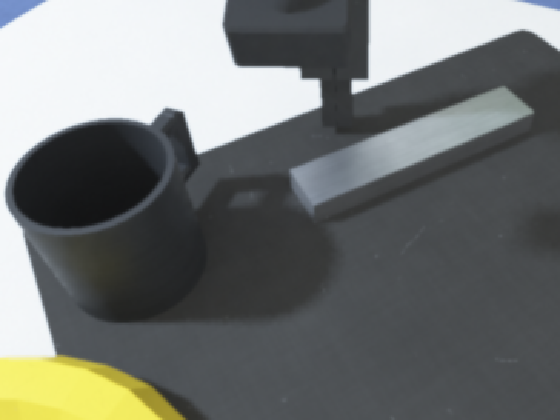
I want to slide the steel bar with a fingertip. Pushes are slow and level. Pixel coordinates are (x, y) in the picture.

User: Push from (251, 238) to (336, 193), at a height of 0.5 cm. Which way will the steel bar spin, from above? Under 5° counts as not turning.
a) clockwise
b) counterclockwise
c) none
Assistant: c
